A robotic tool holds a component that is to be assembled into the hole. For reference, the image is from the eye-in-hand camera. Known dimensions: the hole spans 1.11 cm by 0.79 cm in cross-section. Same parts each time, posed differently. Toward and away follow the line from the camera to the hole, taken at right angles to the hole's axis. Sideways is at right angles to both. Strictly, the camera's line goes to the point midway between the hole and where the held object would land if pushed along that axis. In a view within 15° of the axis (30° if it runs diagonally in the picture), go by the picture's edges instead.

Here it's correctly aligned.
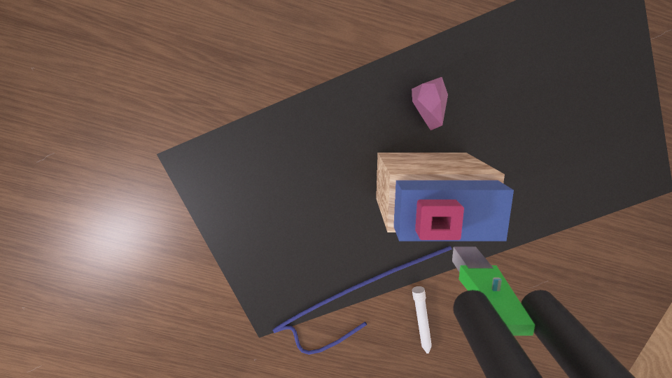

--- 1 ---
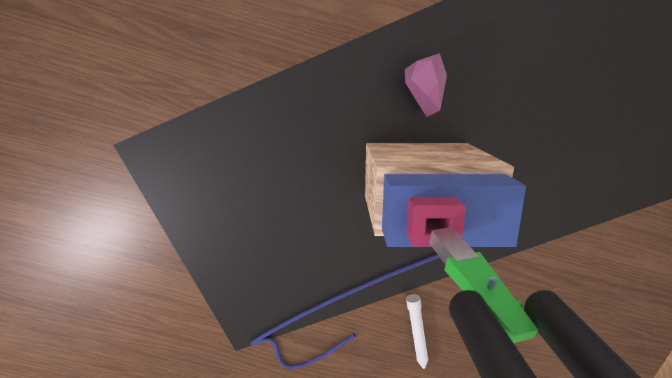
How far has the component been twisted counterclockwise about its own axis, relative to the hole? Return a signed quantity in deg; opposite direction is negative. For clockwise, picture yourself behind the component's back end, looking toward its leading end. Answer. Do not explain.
0
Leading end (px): (440, 234)
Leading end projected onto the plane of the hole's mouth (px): (437, 230)
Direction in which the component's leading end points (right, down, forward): [-0.28, -0.51, 0.81]

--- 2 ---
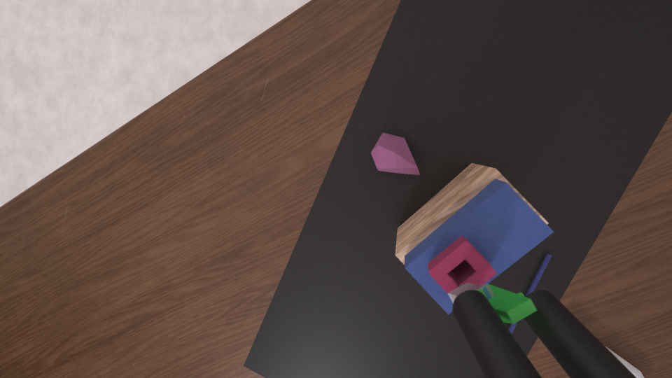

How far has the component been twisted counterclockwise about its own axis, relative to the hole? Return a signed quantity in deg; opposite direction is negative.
-16
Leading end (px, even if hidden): (460, 295)
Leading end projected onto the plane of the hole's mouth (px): (459, 293)
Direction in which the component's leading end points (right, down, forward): [-0.03, 0.19, 0.98]

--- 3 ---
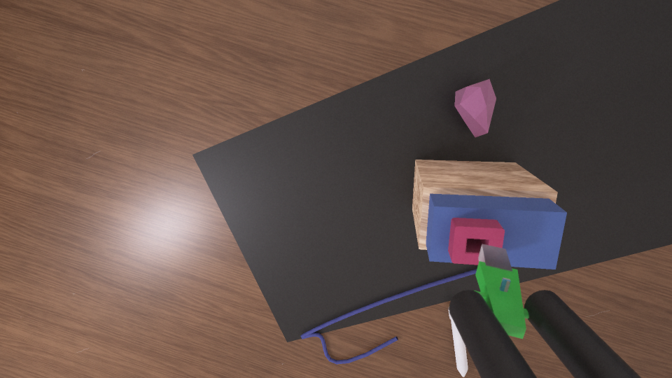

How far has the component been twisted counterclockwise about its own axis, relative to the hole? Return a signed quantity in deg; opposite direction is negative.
-6
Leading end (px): (491, 252)
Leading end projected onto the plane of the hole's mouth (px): (484, 240)
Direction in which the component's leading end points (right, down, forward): [0.28, -0.30, 0.91]

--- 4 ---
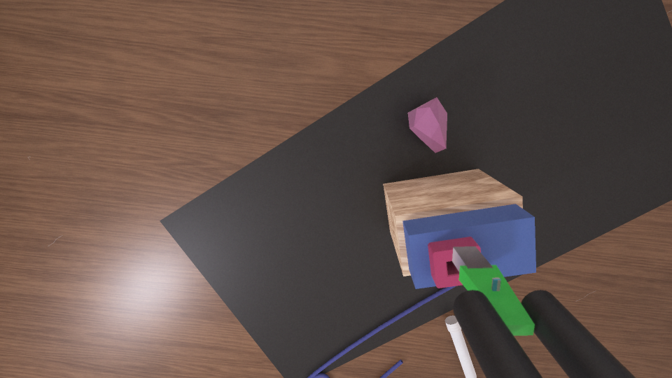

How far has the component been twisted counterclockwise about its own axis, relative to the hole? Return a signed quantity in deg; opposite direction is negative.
-8
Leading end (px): (463, 253)
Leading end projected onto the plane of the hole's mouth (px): (456, 243)
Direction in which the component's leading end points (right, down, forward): [0.00, -0.29, 0.96]

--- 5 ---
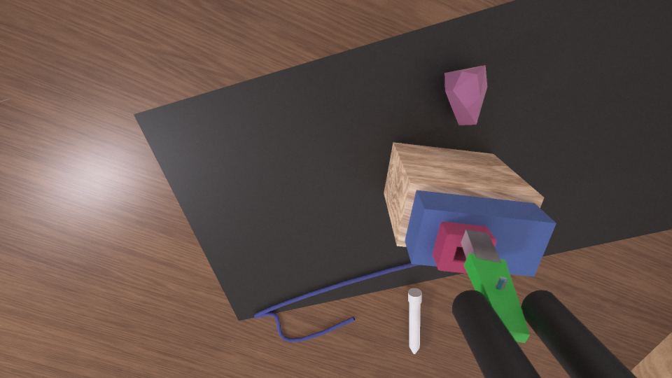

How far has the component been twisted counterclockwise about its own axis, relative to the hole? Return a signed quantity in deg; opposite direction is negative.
-3
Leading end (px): (474, 237)
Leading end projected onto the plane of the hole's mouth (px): (473, 236)
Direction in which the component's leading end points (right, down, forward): [0.09, -0.47, 0.87]

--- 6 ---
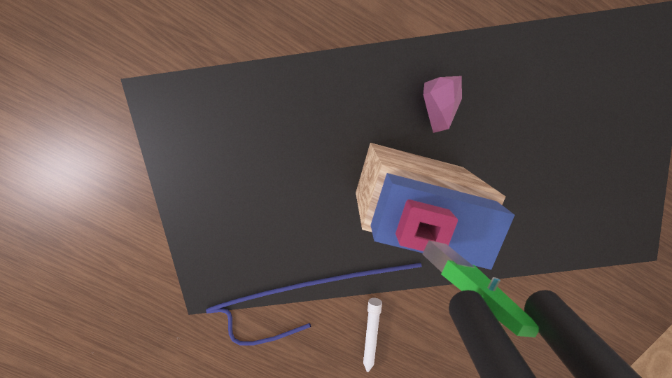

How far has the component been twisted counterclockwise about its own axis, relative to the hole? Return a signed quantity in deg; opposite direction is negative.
-6
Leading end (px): (433, 248)
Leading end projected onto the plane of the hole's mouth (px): (428, 238)
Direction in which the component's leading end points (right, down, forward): [-0.34, -0.35, 0.87]

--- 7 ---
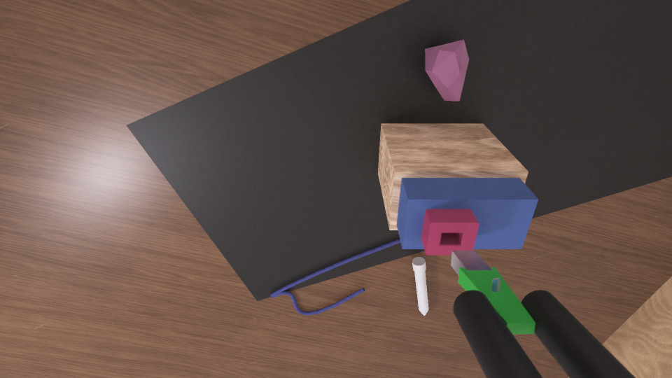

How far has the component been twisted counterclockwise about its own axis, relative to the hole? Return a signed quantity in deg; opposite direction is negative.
0
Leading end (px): (462, 257)
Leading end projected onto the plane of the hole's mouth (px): (454, 240)
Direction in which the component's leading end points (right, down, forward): [-0.01, -0.24, 0.97]
